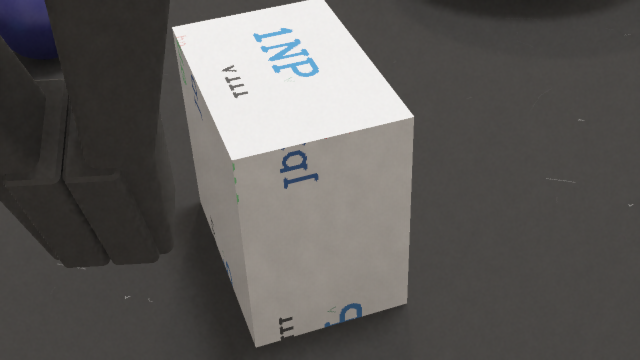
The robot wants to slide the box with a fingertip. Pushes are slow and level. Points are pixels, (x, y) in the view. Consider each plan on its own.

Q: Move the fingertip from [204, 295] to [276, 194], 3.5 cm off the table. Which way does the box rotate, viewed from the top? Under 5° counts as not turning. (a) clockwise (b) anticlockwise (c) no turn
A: b

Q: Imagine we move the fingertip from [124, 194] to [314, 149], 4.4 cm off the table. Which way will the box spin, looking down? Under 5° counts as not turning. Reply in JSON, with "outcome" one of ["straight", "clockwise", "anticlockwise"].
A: {"outcome": "straight"}

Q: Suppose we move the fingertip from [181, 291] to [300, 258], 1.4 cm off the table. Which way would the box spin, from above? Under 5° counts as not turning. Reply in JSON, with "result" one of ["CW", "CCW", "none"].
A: {"result": "CCW"}
